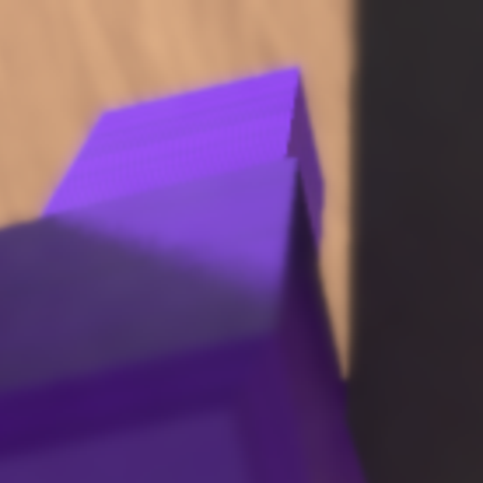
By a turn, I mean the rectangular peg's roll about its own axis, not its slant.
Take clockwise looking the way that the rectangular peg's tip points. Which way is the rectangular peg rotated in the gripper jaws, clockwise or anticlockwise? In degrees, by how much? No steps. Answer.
13° anticlockwise
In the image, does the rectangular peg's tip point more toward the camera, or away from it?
away
